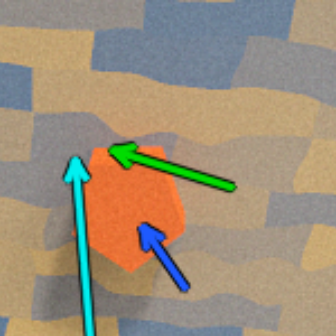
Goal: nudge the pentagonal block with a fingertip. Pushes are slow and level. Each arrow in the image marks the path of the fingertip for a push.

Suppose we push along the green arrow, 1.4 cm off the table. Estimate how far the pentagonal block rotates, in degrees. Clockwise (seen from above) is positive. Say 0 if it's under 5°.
-49
